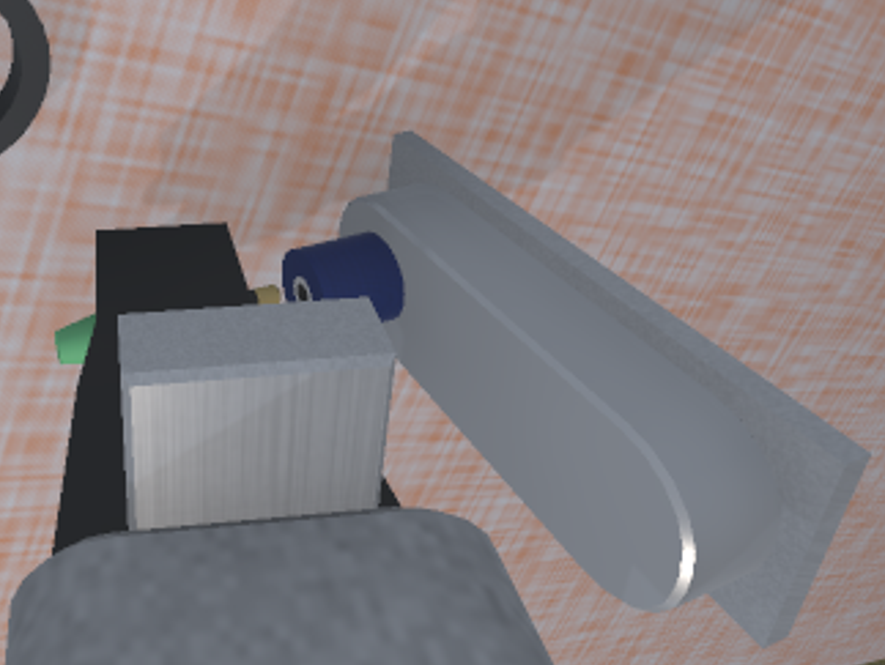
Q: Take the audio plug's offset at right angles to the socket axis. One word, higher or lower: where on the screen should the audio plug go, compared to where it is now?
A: lower

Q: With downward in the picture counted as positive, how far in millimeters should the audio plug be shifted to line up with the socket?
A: +1.1 mm

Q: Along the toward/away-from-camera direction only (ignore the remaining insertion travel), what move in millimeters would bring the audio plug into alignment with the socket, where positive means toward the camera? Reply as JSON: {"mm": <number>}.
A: {"mm": -2.9}
